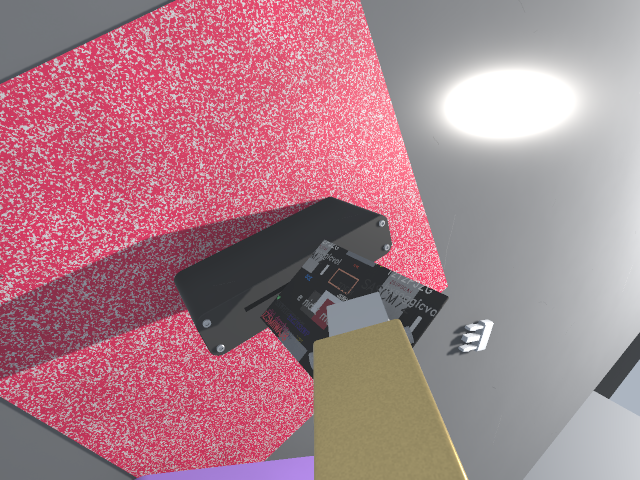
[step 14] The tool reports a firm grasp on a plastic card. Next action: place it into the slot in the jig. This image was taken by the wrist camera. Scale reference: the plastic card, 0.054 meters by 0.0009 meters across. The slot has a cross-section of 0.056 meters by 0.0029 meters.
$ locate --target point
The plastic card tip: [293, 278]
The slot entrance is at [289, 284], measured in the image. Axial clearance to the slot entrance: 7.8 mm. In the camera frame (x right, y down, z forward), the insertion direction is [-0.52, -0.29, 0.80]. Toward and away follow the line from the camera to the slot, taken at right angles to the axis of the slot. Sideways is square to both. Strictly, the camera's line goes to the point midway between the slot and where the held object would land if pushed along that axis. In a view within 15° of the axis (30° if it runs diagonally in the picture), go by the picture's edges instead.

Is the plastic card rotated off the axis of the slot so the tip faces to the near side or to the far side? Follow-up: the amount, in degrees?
Far side, 4 deg
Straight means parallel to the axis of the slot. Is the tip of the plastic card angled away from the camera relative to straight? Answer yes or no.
yes
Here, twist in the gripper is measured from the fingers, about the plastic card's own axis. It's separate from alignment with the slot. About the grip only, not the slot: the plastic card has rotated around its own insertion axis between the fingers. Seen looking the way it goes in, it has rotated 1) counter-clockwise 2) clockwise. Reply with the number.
1
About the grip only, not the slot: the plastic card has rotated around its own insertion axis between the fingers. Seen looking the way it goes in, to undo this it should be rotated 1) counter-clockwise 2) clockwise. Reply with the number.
2
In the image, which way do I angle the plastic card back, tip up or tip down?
Tip up
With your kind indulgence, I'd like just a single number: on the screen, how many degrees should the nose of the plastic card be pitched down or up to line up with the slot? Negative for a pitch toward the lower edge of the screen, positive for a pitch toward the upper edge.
+2°
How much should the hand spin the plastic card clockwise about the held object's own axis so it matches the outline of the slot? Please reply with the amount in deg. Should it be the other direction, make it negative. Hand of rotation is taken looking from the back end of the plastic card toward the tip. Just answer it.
24
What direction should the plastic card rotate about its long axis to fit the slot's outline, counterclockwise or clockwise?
Clockwise
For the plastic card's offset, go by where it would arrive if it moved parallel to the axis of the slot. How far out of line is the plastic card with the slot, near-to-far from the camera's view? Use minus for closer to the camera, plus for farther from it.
-7 mm
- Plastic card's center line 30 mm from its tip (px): [321, 298]
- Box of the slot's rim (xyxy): [244, 259, 329, 312]
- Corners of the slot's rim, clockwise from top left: [244, 308], [328, 259], [329, 263], [246, 312]
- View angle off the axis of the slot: 37 deg
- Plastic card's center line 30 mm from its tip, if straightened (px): [322, 302]
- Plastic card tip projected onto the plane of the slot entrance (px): [286, 272]
